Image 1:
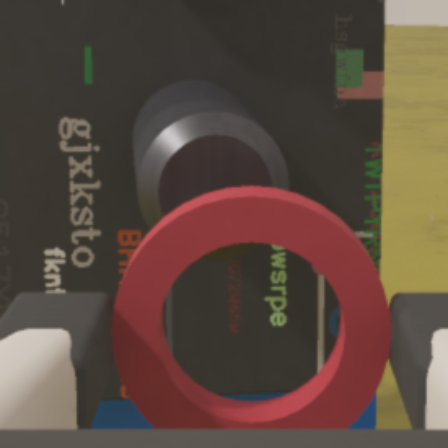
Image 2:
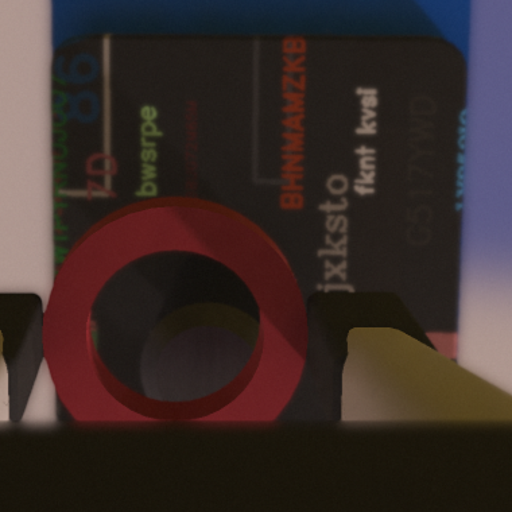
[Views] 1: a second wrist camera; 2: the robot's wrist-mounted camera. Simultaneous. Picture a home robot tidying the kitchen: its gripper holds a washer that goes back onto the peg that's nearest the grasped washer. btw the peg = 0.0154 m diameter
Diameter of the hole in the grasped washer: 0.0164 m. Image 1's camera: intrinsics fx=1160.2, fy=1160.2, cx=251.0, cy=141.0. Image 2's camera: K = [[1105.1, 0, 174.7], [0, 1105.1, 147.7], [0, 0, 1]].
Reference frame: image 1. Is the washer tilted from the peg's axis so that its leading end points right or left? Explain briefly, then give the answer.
Leading end at (251, 316)
10 mm back along its center line: (251, 352)
If it were straight, that would be at (265, 353)
The difference has a component of 13.9 px left
At about 11.92 px/mm, that's 13.9 / 11.92 = 1.2 mm
Its tail end leans asin(1.2 / 10) = 7° that way, so its leading end points right
Answer: Right
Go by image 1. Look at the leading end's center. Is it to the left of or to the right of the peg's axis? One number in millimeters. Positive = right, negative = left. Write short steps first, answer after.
Leading end at (251, 316), peg at (215, 191)
Gap along the axis ≈ 11.0 mm
Pushed straight on, it lands at (238, 283)
Its miss has a component of 22.9 px right
Scale that way ≈ 9.93 px/mm
Offset = 22.9 / 9.93 = 2.3 mm
Answer: +2.3
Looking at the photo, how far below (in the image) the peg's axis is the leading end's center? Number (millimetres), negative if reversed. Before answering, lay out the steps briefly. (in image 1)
Leading end at (251, 316), peg at (215, 191)
Gap along the axis ≈ 11.0 mm
Pushed straight on, it lands at (238, 283)
Its miss has a component of 92.7 px toward the bottom of the picture
Scale that way ≈ 9.71 px/mm
Offset = 92.7 / 9.71 = 9.5 mm
Answer: +9.5
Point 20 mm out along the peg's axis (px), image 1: (236, 239)
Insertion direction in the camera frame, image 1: [-0.12, -0.16, 0.98]
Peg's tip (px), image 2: (208, 377)
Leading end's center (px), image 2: (175, 320)
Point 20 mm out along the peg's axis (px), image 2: (188, 454)
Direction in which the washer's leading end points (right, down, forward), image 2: [0.00, -0.15, 0.99]
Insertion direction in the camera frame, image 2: [0.12, -0.14, 0.98]
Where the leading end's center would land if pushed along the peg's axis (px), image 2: (187, 290)
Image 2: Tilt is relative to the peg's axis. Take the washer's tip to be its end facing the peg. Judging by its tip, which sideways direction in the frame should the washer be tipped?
Right
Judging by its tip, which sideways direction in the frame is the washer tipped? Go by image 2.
Left
